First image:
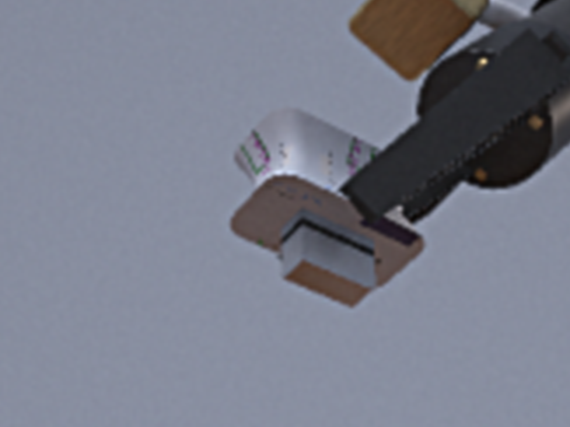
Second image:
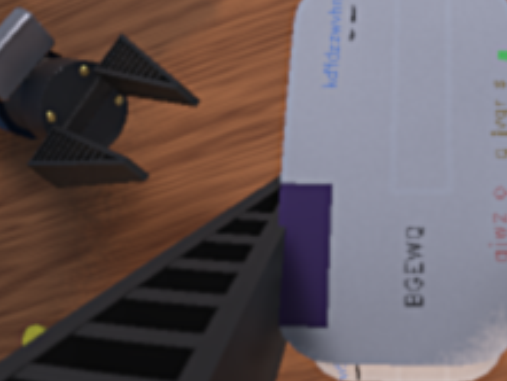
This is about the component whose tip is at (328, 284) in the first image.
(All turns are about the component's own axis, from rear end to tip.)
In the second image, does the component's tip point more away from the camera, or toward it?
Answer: Away
